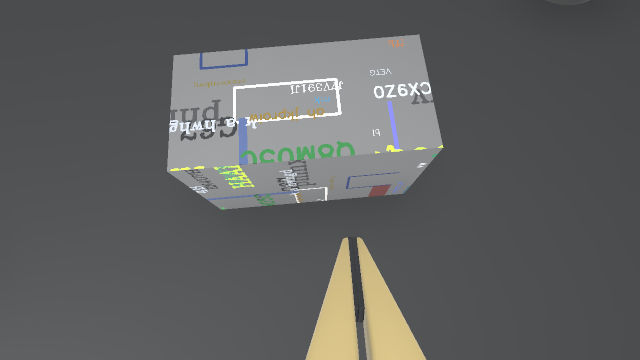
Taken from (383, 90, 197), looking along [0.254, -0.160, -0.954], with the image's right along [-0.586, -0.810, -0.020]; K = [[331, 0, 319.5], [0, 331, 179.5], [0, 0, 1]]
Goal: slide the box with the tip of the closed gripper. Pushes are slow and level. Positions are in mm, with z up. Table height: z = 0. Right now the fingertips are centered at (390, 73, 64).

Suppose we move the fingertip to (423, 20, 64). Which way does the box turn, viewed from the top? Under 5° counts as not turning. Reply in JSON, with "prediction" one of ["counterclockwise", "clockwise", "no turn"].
{"prediction": "counterclockwise"}

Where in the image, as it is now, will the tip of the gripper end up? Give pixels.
(400, 112)

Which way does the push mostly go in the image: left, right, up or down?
up

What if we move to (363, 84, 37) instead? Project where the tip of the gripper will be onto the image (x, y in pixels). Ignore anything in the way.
(364, 311)

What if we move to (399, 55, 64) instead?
(372, 199)
